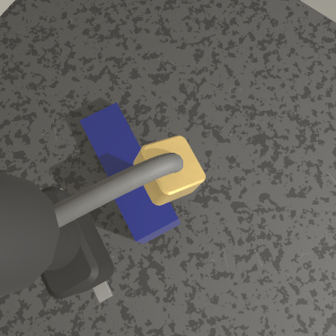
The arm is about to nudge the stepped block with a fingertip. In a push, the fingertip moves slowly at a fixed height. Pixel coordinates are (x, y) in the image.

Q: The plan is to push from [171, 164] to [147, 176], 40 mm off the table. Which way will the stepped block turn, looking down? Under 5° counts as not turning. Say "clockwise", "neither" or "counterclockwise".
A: neither
